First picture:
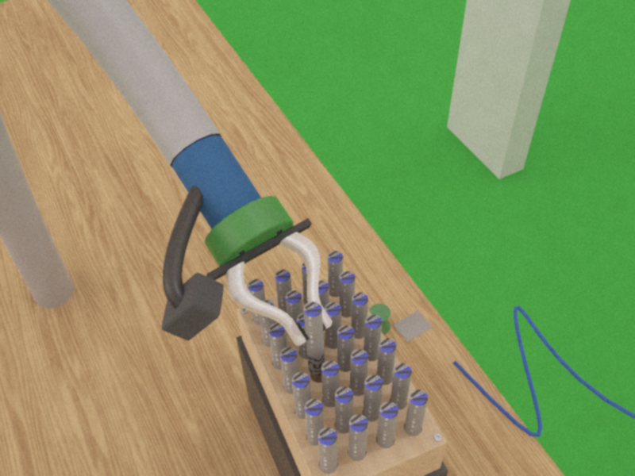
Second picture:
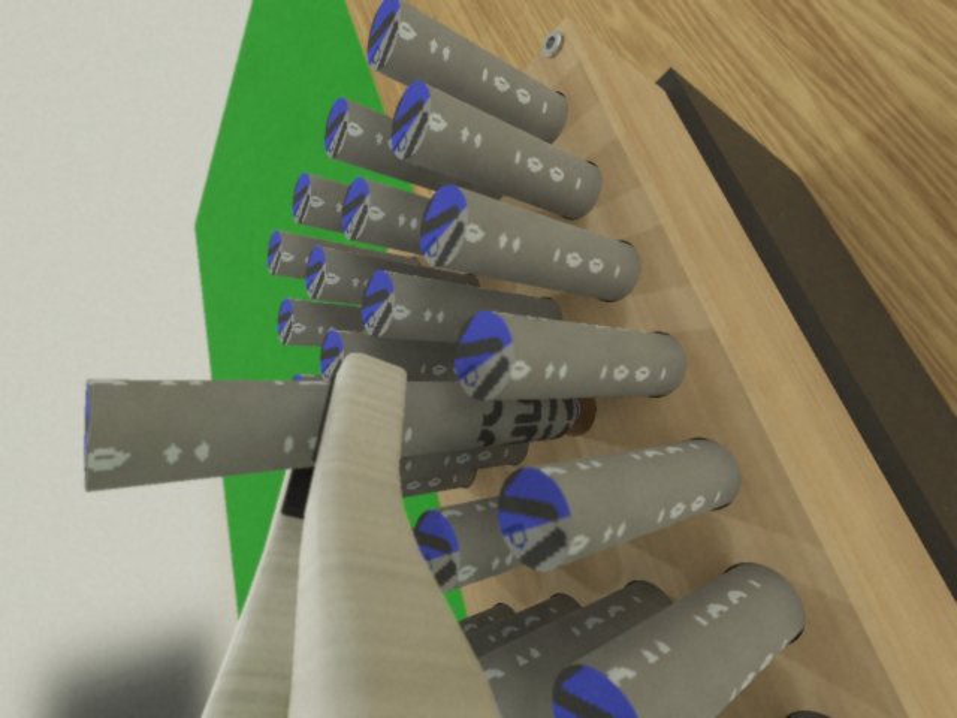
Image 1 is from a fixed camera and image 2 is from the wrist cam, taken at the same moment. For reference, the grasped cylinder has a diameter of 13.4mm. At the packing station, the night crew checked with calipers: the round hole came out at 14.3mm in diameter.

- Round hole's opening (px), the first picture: (318, 375)
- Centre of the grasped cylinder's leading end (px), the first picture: (317, 373)
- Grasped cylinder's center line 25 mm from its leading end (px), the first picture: (316, 357)
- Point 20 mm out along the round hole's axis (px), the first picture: (318, 362)
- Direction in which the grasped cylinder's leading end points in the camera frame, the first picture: [0.03, 0.65, 0.76]
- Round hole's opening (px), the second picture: (572, 407)
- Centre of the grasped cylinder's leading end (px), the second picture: (572, 409)
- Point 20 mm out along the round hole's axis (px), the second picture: (515, 410)
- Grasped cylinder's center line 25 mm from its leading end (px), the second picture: (497, 413)
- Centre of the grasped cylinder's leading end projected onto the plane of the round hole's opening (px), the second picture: (577, 409)
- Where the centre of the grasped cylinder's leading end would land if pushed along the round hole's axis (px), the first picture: (317, 374)

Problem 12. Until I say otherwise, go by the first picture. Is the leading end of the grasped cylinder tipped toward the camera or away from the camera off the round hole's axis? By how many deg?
0°

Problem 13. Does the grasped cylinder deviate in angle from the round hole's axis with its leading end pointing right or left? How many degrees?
1° right
